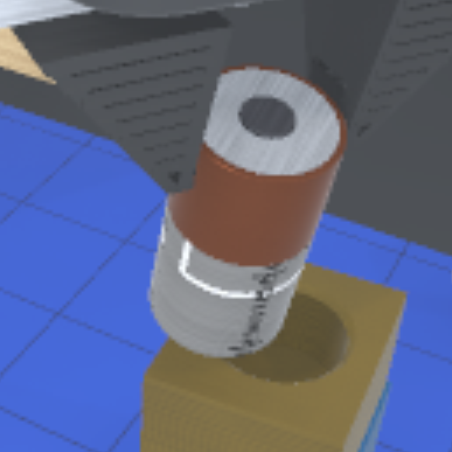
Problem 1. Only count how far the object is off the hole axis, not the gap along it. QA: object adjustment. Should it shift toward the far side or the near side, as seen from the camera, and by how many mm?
Far side, 3.7 mm

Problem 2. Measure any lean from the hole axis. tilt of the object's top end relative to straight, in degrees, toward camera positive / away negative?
+11°

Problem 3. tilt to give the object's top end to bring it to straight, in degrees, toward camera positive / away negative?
-11°

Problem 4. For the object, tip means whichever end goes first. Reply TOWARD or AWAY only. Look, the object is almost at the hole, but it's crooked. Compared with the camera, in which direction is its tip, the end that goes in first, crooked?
AWAY

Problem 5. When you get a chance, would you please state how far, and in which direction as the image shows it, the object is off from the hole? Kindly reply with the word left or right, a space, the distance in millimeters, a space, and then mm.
left 16.2 mm

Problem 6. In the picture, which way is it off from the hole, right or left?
left

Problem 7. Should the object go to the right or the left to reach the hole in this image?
The right

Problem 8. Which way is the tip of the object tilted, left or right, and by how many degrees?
Left, 7 degrees

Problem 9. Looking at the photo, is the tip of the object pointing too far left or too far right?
It's pointing too far left.
